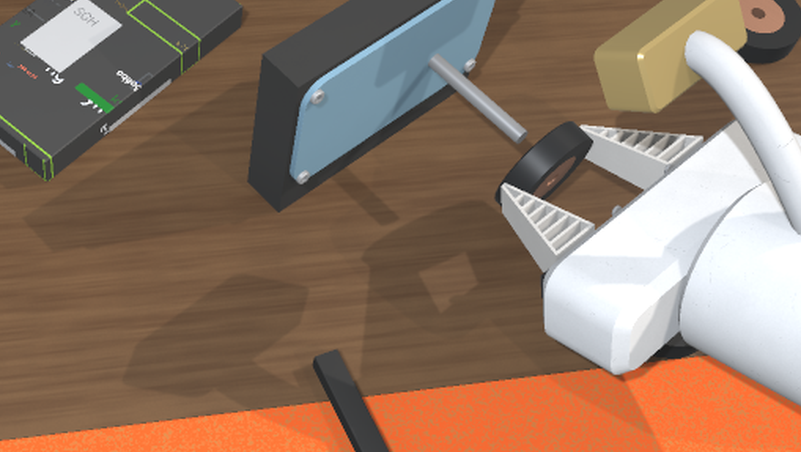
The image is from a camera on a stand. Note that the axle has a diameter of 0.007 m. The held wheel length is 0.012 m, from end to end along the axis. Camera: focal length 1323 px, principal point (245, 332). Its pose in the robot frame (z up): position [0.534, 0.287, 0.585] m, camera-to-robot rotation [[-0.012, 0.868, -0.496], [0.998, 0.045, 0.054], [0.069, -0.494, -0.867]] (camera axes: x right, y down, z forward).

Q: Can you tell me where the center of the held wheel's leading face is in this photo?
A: (533, 160)

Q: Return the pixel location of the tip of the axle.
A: (522, 137)

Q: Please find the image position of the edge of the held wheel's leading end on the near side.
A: (524, 153)

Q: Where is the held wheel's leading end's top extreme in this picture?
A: (572, 120)

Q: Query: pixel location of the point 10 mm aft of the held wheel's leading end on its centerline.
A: (549, 176)

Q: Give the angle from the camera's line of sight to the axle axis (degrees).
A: 73

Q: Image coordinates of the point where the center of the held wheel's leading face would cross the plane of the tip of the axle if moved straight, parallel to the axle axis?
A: (518, 148)

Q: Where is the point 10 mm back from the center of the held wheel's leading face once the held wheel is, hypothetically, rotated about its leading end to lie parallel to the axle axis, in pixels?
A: (549, 175)

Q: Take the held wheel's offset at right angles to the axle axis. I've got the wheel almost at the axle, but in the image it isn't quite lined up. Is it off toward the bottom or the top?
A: bottom

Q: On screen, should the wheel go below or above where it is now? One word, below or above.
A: above

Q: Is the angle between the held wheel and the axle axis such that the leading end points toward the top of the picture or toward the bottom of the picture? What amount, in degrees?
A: 2 degrees up

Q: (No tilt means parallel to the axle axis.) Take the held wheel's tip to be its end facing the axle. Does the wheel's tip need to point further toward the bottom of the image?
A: Yes

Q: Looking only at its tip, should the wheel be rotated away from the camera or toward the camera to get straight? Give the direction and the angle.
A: Away from the camera, 5°

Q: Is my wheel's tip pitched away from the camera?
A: No.

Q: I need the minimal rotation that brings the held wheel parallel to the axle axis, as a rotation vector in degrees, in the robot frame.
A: [3, -4, -1]

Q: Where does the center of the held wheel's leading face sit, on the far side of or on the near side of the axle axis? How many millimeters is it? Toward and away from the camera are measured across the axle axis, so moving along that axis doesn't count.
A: Hard to tell from this view: somewhere between 1.0 mm to the far side and 11.0 mm to the far side. I'd look again from closer, or from another side.

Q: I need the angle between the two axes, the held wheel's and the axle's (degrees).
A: 5
